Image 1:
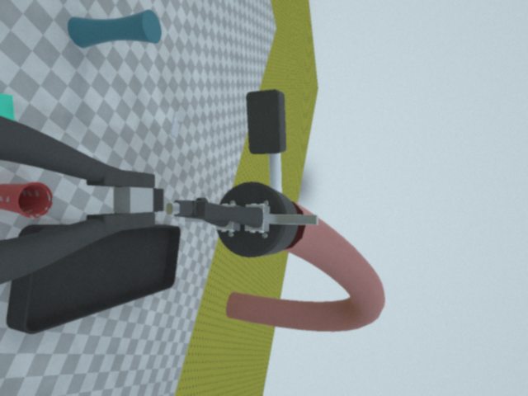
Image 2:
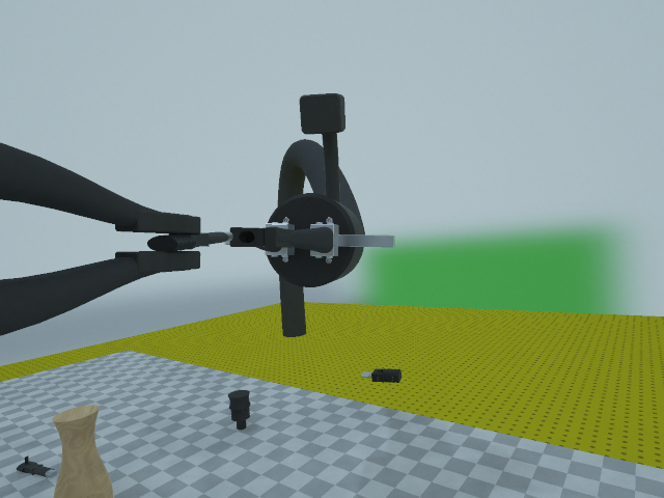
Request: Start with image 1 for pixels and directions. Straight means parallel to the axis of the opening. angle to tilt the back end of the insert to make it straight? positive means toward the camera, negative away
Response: +4.7°

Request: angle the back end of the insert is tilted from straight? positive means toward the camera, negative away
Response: -4.7°

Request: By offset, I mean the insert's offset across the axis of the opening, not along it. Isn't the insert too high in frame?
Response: No

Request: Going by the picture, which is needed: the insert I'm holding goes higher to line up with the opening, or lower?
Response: higher
